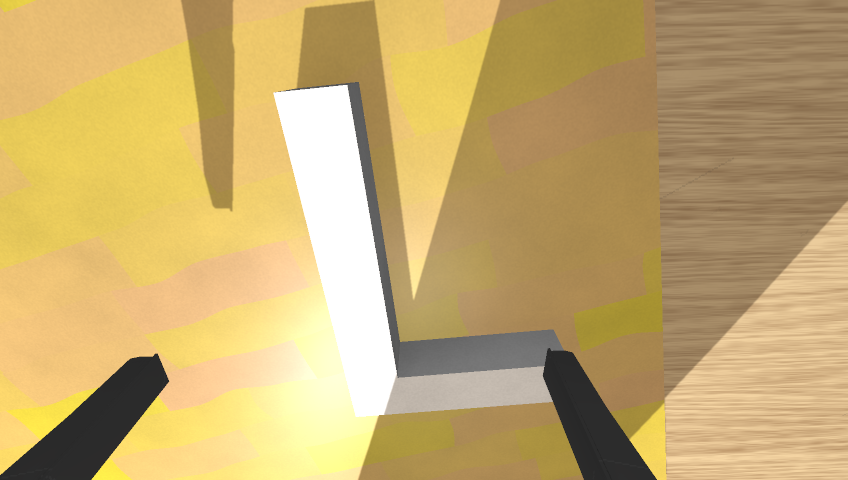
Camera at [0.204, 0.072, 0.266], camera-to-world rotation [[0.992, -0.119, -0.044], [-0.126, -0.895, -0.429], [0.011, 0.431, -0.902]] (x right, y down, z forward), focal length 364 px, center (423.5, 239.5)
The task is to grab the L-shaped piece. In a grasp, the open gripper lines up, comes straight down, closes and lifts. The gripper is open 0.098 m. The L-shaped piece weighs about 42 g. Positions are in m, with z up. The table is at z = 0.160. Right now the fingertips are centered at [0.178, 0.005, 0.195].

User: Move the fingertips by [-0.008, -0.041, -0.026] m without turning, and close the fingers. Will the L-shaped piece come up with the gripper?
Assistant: No.

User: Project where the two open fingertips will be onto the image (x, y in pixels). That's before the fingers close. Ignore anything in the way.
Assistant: [234, 401] and [499, 397]

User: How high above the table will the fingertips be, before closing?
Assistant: 0.009 m

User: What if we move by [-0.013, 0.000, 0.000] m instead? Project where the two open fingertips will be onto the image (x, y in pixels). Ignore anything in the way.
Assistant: [113, 372] and [492, 367]
